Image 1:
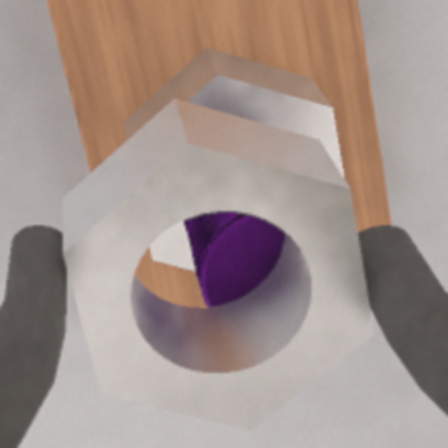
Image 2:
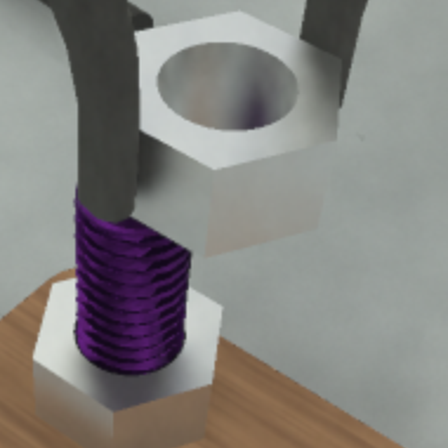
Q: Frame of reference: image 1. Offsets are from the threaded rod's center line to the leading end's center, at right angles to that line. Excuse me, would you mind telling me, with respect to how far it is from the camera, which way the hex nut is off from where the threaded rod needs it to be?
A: Too near the camera
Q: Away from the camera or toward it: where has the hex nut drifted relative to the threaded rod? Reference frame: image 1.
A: Toward it
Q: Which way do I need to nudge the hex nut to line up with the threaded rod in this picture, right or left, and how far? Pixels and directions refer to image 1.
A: Right, 6.8 mm
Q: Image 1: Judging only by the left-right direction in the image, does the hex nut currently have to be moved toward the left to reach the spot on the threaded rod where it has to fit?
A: No
